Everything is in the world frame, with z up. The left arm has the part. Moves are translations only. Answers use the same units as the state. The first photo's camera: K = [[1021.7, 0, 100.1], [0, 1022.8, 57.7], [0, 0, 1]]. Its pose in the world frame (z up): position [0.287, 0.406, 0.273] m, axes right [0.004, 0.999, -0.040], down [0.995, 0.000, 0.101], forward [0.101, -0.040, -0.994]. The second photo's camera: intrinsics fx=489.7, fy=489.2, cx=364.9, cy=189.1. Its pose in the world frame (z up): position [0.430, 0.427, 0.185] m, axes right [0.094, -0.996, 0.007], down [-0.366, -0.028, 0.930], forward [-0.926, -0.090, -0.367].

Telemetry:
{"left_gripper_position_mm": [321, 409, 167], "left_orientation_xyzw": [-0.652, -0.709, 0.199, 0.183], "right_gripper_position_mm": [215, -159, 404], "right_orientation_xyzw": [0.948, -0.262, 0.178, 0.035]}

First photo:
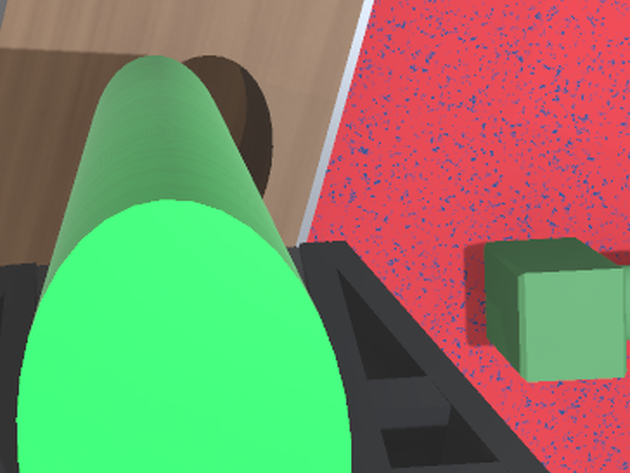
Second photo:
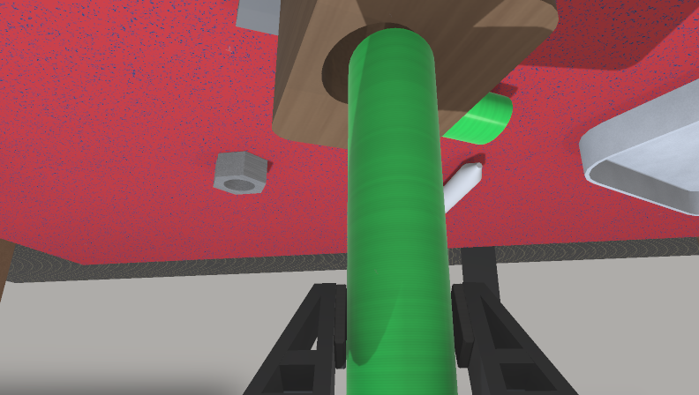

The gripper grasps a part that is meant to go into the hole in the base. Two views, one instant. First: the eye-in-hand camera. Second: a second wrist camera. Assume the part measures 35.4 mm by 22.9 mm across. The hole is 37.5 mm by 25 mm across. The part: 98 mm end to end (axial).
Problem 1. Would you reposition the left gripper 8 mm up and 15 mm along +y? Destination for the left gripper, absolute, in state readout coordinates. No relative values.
[321, 424, 175]
